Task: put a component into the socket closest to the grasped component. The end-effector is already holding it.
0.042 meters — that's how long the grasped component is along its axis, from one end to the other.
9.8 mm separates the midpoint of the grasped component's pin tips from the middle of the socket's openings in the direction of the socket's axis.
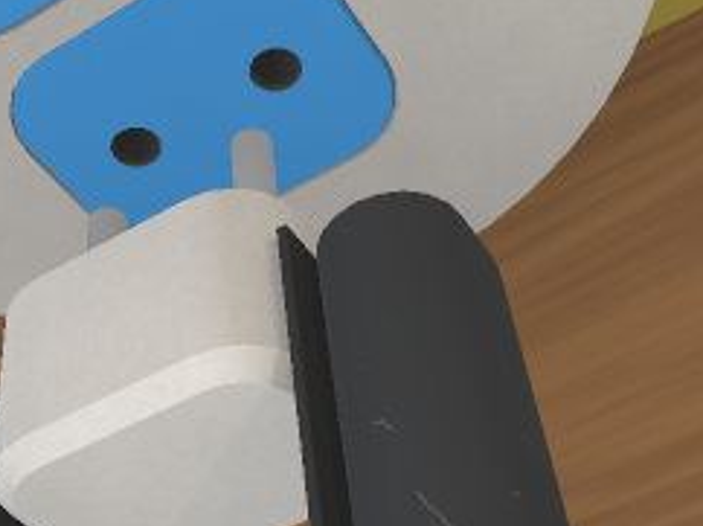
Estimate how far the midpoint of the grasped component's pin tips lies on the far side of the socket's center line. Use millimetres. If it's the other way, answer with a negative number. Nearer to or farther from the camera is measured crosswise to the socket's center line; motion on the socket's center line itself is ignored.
2.2

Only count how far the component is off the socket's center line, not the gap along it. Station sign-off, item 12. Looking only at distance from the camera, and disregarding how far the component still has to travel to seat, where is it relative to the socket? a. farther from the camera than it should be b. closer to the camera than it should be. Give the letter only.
a

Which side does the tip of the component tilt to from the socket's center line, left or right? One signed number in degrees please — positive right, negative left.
0

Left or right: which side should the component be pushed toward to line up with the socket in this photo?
right

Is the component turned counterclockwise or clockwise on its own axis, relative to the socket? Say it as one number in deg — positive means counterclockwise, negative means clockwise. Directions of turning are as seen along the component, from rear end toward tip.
0

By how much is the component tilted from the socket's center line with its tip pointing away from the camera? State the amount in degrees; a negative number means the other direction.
0

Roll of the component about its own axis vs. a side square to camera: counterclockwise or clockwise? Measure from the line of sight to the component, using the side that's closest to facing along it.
Counterclockwise
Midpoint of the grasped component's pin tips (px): (177, 181)
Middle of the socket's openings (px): (204, 109)
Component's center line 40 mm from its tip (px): (185, 474)
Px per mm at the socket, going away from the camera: 7.1
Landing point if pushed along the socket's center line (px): (176, 126)
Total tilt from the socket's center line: 0°
